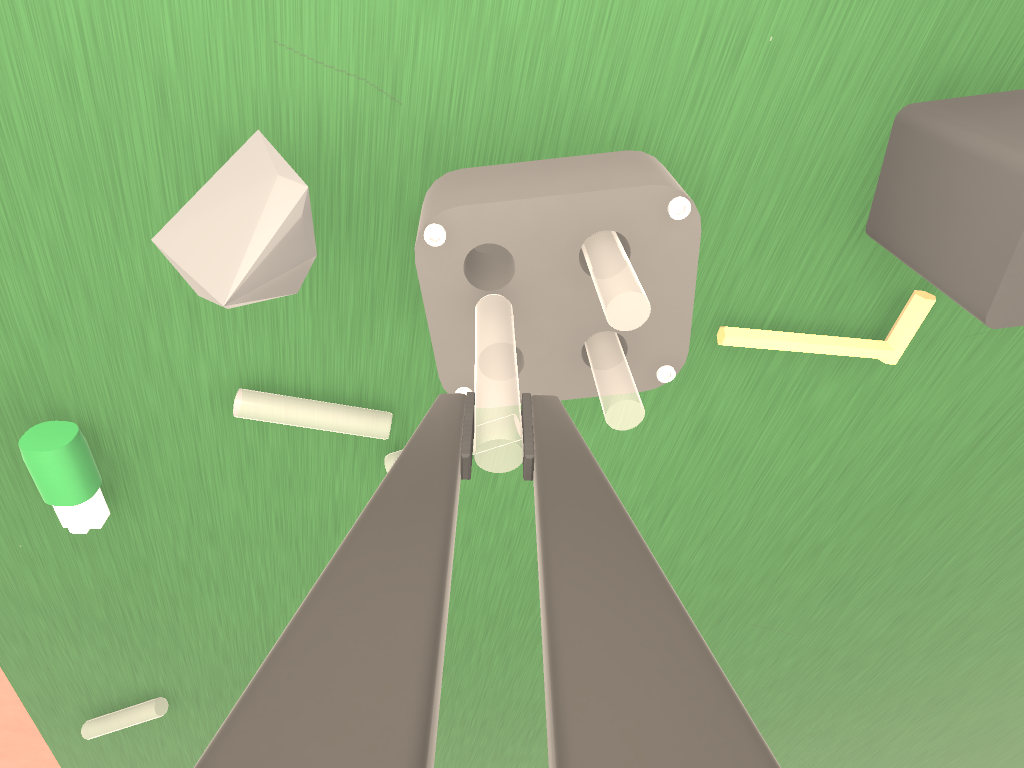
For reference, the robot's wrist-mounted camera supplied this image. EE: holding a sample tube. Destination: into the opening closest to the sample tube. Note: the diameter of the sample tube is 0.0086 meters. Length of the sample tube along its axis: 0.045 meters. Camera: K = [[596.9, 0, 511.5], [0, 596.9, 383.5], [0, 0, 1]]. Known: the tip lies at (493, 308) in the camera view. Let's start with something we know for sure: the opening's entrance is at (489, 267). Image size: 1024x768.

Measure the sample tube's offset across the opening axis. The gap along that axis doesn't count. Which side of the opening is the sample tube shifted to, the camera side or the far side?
The far side, 8.9 mm.

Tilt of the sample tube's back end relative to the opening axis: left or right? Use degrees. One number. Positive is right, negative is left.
-1

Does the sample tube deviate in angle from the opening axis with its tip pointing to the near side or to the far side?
near side

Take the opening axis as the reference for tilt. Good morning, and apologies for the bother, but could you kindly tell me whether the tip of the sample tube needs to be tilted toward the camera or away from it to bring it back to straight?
Away

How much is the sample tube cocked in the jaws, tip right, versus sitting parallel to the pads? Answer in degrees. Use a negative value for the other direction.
-2

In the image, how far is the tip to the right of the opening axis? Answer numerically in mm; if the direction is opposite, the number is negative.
0.5
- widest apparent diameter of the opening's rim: 52 px
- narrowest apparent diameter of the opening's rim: 47 px
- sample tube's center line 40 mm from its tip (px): (498, 434)
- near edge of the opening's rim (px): (488, 243)
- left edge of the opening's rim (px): (463, 269)
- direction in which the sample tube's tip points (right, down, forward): [-0.04, -0.66, 0.75]
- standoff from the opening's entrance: 2.6 mm
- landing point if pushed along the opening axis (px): (493, 302)
